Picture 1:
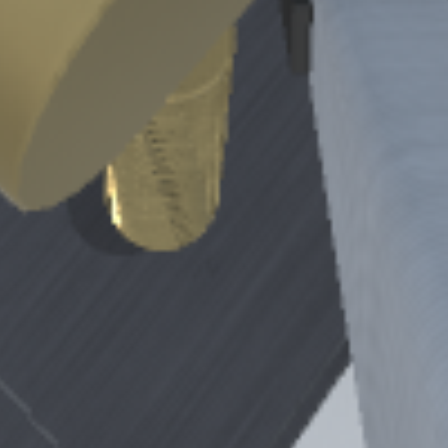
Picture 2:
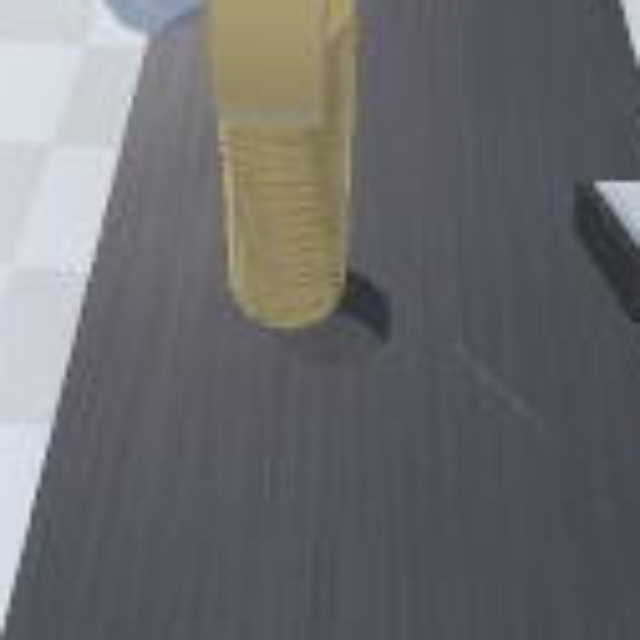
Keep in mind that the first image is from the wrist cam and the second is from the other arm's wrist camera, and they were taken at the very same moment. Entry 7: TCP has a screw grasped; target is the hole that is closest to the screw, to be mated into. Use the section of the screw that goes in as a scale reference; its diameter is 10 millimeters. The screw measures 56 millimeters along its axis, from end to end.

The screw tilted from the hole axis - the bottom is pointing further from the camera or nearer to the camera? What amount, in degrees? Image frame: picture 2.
Further, 3.7°
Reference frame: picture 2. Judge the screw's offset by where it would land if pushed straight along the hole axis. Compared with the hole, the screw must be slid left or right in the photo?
Right
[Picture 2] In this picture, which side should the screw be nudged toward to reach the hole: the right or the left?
It should be nudged toward the right.
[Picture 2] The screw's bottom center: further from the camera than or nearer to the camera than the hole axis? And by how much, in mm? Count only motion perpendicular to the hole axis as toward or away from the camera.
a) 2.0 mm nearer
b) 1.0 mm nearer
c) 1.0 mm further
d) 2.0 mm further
b
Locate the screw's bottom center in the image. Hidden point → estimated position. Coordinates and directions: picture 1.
(162, 194)
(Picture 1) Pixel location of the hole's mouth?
(123, 194)
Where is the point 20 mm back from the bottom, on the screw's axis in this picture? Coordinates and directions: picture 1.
(164, 104)
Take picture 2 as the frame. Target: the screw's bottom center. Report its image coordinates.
(287, 282)
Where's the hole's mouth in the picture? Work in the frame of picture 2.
(332, 314)
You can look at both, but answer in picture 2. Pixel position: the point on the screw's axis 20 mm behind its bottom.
(286, 124)
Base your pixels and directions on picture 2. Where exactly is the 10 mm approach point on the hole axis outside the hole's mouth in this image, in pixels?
(335, 239)
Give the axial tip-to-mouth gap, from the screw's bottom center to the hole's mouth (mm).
5.4 mm
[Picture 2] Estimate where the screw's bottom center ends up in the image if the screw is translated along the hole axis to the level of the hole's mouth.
(286, 321)
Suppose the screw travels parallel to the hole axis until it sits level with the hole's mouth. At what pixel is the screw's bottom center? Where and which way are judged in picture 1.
(164, 212)
